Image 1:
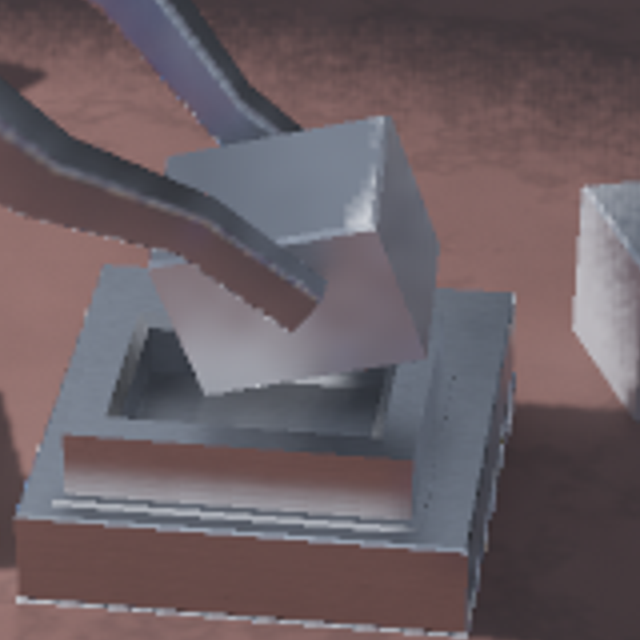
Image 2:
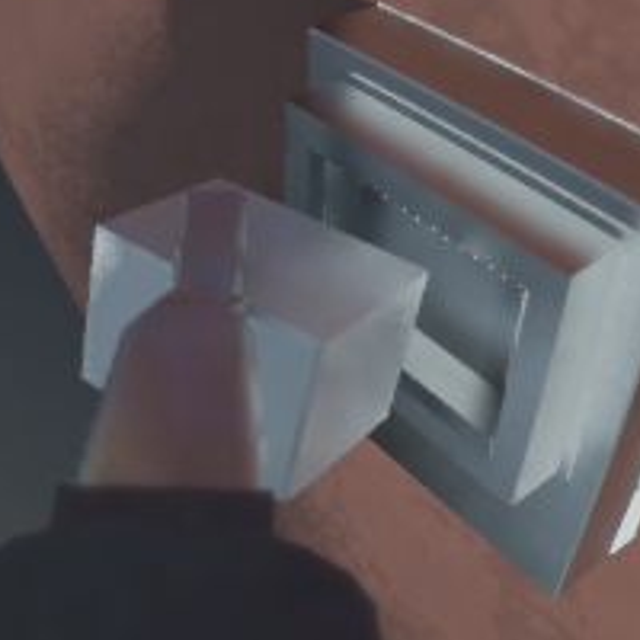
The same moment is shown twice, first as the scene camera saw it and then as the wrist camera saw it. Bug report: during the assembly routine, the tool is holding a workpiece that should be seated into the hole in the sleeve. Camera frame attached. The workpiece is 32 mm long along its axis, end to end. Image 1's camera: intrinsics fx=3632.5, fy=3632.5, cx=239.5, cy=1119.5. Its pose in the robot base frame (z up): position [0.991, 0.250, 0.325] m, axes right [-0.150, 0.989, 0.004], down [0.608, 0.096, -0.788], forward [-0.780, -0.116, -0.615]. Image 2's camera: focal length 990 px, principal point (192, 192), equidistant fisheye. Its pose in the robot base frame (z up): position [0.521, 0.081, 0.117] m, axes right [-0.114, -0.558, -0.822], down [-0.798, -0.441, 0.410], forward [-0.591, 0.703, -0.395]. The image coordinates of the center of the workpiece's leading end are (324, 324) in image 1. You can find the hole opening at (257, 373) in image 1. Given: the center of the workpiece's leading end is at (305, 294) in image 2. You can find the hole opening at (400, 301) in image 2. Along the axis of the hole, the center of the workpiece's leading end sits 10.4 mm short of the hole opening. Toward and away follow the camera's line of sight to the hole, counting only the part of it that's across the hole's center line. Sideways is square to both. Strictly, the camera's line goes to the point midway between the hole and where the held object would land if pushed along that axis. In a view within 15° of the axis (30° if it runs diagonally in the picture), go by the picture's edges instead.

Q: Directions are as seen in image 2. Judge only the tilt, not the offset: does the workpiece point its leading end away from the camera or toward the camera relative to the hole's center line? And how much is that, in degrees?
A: away, 21°
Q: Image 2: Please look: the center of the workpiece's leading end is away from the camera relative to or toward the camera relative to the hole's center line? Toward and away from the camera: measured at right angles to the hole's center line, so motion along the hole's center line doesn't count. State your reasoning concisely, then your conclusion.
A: Image 2: leading end at (305, 294), hole at (400, 301)
Image 1: leading end at (324, 324), hole at (257, 373)
Let g be the gap along the axis, d the offset away from image 2's camera, and s the offset downward in image 2
s ≈ -8.4 mm
In image 2 it looks 13.1 mm out along the axis: 0.82 g + 0.57 d + 0.02 s = 13.1
In image 1 it looks 11.8 mm across the axis (right is positive): 0.76 d - 0.65 s = 11.8
Solving: g = 10.4 mm, d = 8.3 mm
=> away
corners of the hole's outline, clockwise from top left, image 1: (148, 318), (392, 335), (370, 430), (118, 411)
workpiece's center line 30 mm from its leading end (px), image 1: (270, 195)
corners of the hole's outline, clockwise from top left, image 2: (316, 162), (515, 295), (482, 445), (311, 306)
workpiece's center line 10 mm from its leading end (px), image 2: (271, 314)
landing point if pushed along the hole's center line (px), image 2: (352, 270)
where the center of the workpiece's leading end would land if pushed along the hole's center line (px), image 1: (324, 375)
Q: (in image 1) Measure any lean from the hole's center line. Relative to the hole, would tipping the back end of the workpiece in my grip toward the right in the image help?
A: Yes
